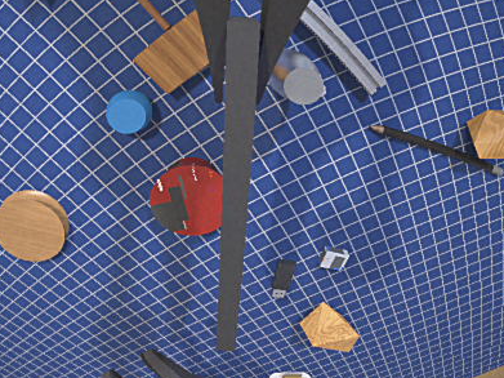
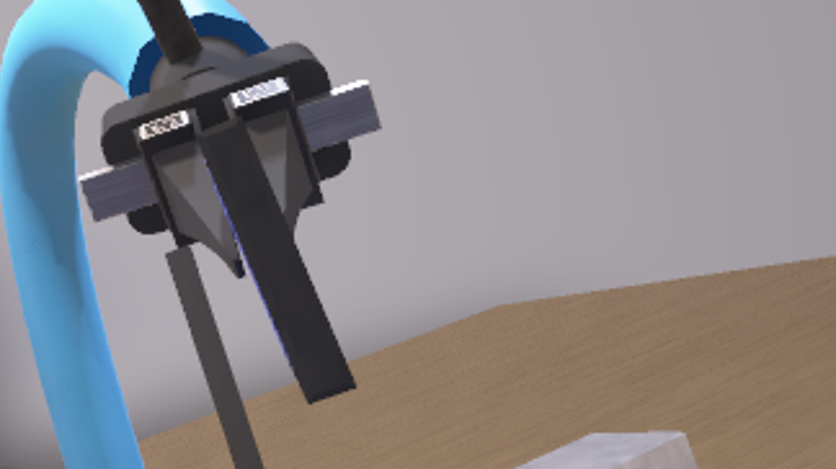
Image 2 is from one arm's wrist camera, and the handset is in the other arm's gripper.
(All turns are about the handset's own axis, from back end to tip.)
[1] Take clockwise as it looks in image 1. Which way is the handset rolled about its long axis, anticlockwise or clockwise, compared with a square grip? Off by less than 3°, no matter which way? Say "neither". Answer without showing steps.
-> Clockwise
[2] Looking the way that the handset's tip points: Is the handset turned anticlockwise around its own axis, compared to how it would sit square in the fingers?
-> No
